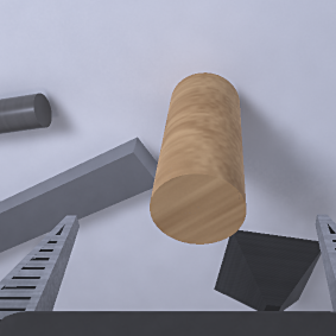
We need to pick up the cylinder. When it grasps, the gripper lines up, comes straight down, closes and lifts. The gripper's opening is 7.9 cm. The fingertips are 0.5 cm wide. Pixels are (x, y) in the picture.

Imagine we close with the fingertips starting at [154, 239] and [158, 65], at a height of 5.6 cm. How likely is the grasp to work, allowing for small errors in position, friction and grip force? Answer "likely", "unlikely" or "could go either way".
unlikely
